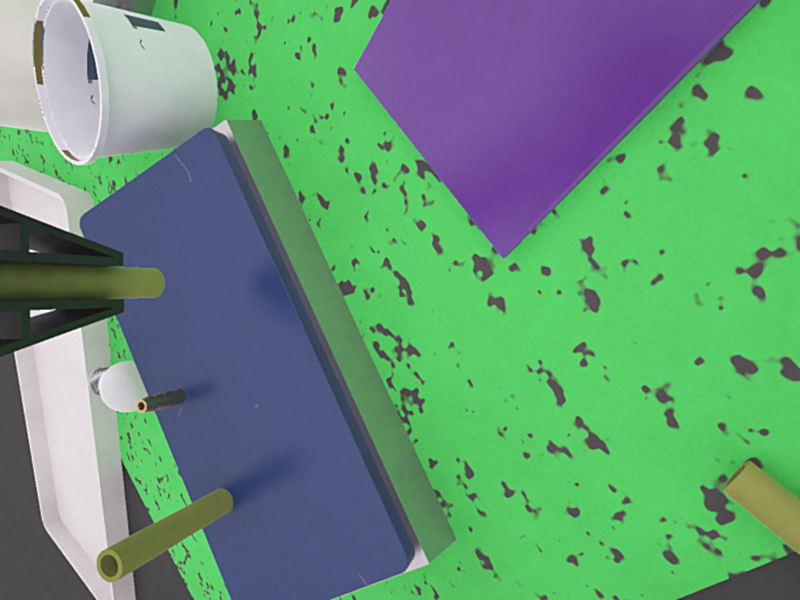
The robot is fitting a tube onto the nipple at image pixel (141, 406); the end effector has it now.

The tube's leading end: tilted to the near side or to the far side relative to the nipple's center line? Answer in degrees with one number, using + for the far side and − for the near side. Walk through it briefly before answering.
If it were straight, the tube would be seen about 42° from end-on
It's seen about 46° from end-on
Its tail end leans 46 - 42 = 4° to the far side, so its leading end points to the near side
Final answer: -4
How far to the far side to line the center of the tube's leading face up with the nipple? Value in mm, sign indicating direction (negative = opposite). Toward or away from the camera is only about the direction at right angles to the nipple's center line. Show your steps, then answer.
Leading end at (154, 283), nipple at (141, 406)
Gap along the axis ≈ 8.7 mm
Pushed straight on, it lands at (179, 283)
Its miss has a component of 52.3 px to the near side
Scale that way ≈ 3.19 px/mm
Offset = 52.3 / 3.19 = 16.4 mm
Final answer: 16.4
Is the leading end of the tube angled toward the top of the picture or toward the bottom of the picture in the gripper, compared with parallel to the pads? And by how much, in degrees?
0 deg
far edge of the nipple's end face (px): (136, 406)
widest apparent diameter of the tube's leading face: 29 px
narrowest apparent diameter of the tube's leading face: 22 px
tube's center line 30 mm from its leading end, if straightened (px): (39, 281)
